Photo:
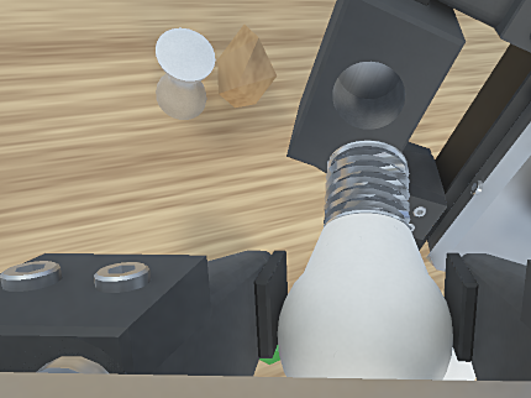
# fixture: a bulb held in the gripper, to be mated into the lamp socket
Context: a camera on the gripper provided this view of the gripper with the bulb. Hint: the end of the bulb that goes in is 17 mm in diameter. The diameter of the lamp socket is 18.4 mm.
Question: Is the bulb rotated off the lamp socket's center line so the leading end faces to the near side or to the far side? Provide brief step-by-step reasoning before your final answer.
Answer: Leading end at (367, 165)
30 mm back along its center line: (365, 302)
If it were straight, that would be at (365, 275)
The difference has a component of 33.0 px to the far side
At about 3.84 px/mm, that's 33.0 / 3.84 = 8.6 mm
Its back end leans asin(8.6 / 30) = 17° that way, so its leading end points to the near side
Final answer: Near side
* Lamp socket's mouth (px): (368, 97)
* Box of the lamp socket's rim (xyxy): [332, 61, 405, 129]
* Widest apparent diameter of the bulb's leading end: 74 px
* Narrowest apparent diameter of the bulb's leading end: 47 px
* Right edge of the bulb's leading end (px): (404, 166)
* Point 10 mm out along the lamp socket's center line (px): (368, 117)
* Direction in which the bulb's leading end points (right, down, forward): [0.02, -0.87, 0.50]
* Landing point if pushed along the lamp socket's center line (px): (368, 99)
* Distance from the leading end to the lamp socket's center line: 0.6 mm
